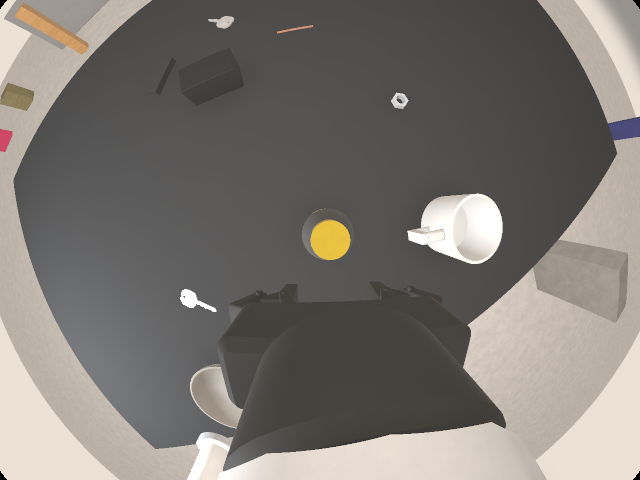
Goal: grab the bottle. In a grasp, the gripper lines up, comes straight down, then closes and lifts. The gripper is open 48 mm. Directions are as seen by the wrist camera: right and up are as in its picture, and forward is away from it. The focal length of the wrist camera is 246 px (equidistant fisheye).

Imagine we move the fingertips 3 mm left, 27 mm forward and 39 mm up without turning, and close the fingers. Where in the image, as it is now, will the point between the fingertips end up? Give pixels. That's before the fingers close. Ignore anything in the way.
(328, 236)

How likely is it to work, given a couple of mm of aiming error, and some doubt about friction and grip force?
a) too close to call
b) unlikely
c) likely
c
